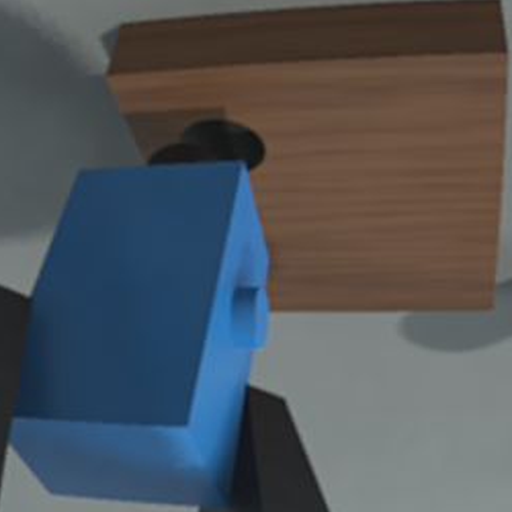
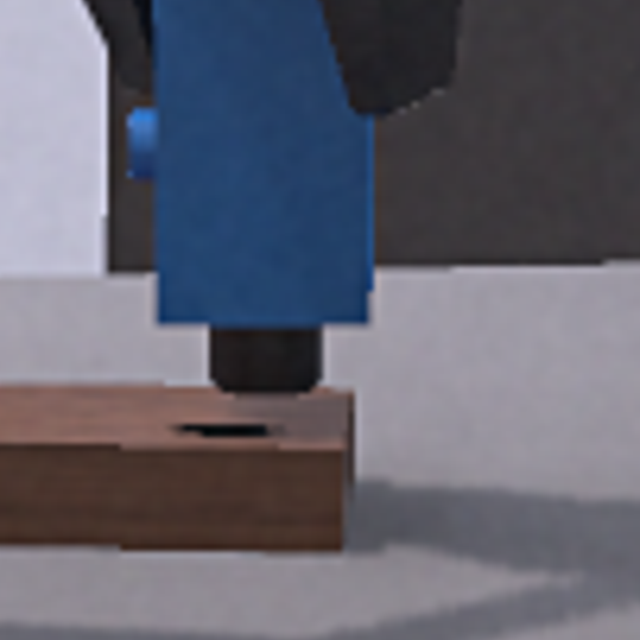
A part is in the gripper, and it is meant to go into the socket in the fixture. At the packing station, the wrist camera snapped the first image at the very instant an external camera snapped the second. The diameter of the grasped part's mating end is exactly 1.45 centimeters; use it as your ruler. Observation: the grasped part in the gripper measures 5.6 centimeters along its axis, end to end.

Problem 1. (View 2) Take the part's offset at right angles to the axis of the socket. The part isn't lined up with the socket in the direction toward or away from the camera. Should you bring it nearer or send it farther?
Farther

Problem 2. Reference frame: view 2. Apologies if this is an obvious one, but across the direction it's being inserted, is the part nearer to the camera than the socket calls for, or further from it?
nearer

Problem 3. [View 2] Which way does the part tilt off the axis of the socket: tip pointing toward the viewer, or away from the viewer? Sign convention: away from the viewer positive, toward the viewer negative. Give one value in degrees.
9

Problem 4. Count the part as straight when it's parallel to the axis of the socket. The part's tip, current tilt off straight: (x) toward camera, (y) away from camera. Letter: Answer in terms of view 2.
y

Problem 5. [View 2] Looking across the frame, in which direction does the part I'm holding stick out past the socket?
To the right.

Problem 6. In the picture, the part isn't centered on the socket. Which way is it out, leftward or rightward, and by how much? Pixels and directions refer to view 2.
Rightward, 4.9 mm

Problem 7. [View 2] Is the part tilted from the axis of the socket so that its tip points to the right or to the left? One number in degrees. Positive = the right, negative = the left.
1
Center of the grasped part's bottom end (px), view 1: [187, 173]
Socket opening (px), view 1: [222, 148]
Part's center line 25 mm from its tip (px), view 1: [157, 285]
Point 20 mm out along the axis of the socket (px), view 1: [205, 243]
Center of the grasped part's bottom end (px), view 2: [266, 383]
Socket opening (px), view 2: [227, 430]
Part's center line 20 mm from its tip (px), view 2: [265, 231]
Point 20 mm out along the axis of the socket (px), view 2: [229, 275]
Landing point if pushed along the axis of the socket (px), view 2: [266, 432]
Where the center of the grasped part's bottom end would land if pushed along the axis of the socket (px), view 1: [193, 145]
